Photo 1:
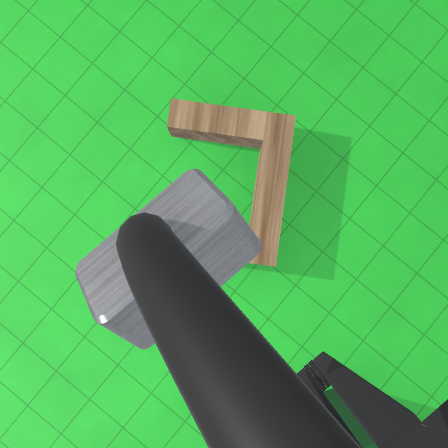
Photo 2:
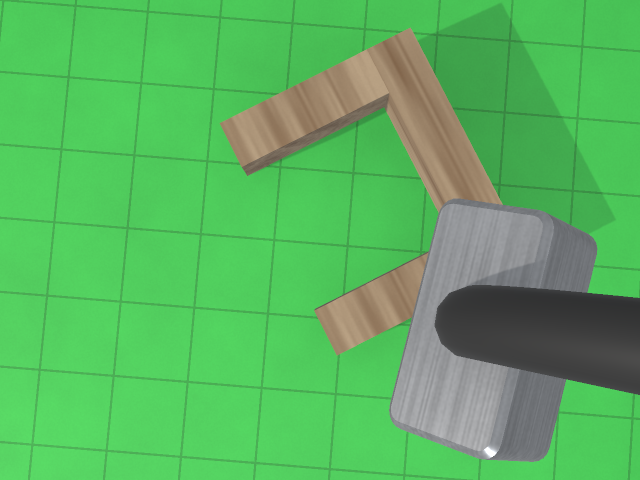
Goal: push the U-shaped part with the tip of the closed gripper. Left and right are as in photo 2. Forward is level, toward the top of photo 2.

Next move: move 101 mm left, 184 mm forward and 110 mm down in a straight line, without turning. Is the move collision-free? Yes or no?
Yes
